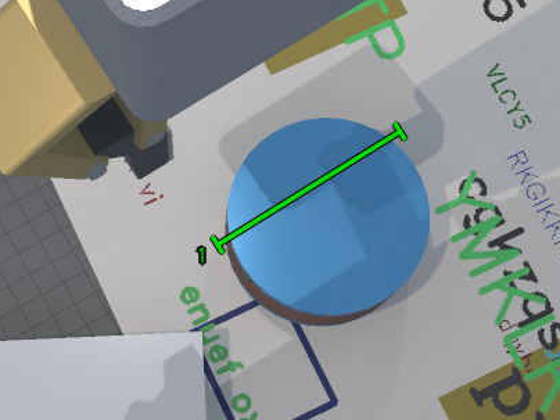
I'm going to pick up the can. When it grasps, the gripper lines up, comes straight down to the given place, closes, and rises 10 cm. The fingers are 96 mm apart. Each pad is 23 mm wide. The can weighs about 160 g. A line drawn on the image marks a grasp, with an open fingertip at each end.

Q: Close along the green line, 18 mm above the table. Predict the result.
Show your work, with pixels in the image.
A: Open fingertips: (217, 244) and (400, 131)
Way in: clear.
The fingers overlap it by 17 mm from their tips.
Width at the pads: 83 mm
Once gripped, the pads press on it about 5° from head-on.
Weight: about 160 g
Center of mass: (323, 224), 17 mm horizontally from the middle of where it's gripped
The pads can hold that.
Answer: It's held firmly, and lifts cleanly.
